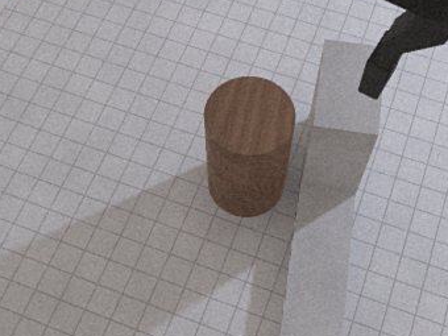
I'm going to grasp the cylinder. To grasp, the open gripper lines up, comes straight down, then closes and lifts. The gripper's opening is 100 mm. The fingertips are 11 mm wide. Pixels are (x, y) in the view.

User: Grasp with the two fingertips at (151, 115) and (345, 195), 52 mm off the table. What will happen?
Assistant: It's held firmly, and lifts cleanly.
